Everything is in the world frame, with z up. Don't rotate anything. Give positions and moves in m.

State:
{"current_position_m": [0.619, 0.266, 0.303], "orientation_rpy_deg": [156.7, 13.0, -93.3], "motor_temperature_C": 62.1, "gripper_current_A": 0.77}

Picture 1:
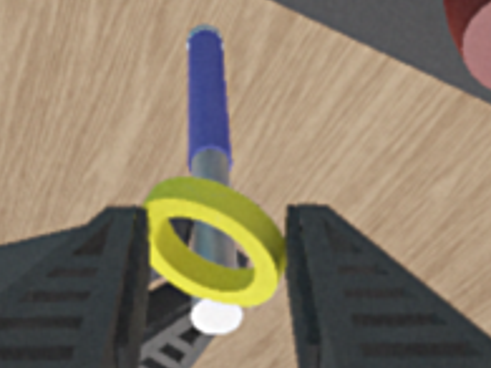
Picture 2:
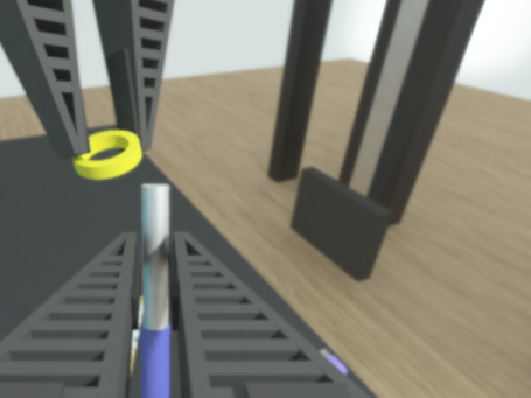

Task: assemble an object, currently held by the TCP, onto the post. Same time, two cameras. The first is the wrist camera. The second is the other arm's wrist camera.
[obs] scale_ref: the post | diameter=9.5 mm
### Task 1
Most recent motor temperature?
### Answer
62.1 C
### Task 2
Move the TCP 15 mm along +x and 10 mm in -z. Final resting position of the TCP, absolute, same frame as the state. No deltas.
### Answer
[0.634, 0.266, 0.293]
